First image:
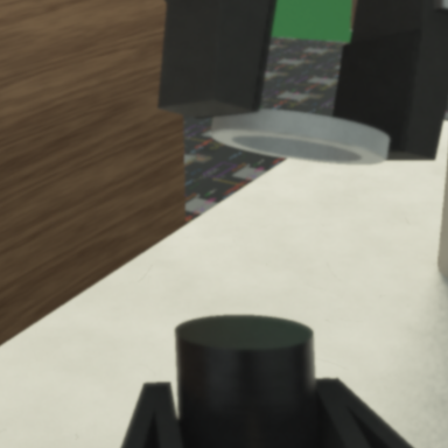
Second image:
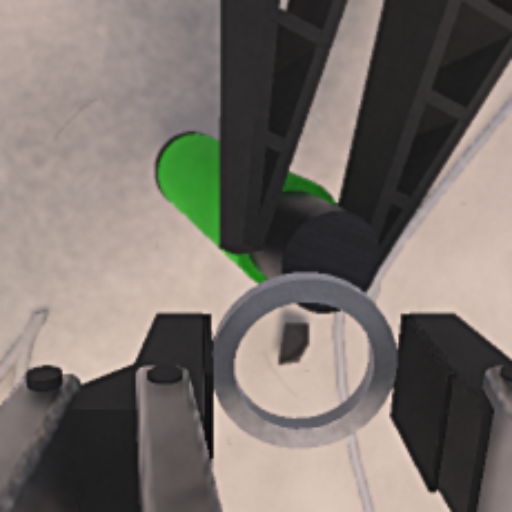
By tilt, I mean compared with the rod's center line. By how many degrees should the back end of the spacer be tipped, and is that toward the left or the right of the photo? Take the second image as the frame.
13.8°, toward the right.

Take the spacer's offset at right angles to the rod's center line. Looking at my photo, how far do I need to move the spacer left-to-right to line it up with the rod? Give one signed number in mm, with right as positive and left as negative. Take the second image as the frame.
+18.3 mm

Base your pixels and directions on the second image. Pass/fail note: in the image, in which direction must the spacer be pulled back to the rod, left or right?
Right

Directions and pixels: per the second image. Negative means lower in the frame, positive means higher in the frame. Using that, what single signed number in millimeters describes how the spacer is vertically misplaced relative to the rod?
-7.5 mm

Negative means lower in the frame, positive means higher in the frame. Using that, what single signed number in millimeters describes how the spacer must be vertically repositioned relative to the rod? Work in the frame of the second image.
+7.5 mm
